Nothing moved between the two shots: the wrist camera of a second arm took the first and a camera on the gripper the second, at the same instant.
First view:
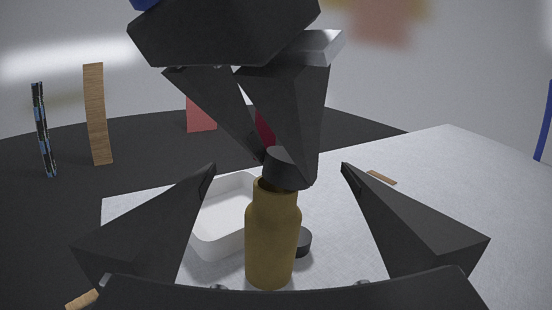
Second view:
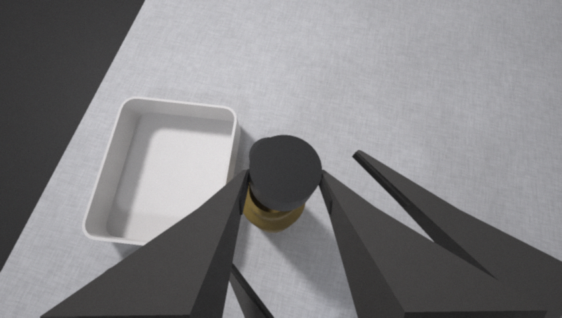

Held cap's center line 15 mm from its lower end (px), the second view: [285, 169]
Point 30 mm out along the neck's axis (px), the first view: [279, 147]
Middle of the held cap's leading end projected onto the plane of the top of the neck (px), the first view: [285, 183]
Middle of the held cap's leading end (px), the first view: [286, 178]
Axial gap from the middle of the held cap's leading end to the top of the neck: 5 mm
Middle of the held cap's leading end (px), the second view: [282, 179]
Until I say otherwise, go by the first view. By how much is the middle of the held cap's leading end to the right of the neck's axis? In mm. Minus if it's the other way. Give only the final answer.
8
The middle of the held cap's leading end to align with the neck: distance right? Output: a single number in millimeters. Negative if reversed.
-8
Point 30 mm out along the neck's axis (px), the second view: [272, 177]
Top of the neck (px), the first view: [276, 183]
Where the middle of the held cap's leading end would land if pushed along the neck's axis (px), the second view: [282, 180]
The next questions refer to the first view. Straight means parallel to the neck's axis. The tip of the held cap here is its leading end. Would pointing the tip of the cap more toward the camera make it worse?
Yes
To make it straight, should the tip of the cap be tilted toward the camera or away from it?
The tip should be tilted 3° away from the camera.
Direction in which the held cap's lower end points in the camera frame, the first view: [-0.21, 0.93, 0.31]
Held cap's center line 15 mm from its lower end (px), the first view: [291, 160]
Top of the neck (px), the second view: [272, 188]
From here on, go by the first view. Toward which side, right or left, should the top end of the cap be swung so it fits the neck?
left
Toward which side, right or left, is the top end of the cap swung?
right
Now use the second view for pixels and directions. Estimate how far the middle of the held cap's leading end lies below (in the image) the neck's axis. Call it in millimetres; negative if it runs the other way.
-5
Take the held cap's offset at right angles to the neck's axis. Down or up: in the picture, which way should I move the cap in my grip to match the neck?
down
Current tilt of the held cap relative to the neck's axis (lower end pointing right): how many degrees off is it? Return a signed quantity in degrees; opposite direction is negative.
-4
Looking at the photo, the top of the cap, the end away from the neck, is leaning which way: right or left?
right
